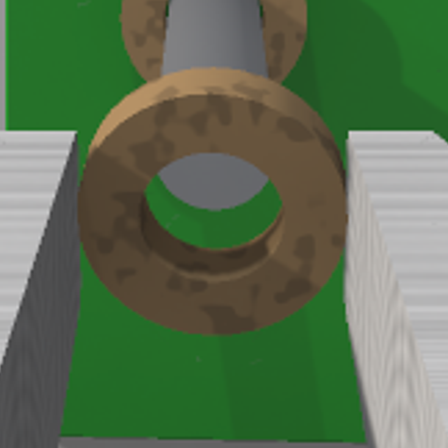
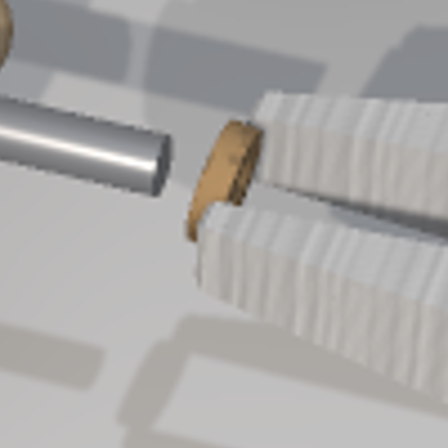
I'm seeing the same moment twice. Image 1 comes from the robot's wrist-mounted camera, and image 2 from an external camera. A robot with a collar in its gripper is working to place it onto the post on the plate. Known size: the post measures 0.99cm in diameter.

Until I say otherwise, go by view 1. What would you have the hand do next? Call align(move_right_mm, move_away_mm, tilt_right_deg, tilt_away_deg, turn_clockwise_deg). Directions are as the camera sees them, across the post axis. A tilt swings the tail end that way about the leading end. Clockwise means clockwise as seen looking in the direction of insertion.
align(0.0, -0.4, 3, -9, 0)
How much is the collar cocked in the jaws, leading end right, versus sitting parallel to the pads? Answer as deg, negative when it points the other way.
3
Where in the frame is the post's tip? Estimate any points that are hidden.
(214, 151)
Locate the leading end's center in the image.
(214, 186)
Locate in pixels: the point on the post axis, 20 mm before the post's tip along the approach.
(215, 240)
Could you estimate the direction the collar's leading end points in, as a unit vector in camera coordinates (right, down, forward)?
[0.05, -0.39, 0.92]
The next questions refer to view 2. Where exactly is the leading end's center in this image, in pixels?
(209, 179)
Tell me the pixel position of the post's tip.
(162, 166)
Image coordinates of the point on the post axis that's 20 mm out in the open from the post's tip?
(285, 195)
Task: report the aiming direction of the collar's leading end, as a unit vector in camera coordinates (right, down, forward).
[-0.92, -0.37, 0.10]
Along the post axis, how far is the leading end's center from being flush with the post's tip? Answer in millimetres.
7.6 mm
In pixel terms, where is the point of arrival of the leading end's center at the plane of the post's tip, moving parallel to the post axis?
(162, 168)
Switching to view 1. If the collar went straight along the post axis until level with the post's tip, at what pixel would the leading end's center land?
(214, 155)
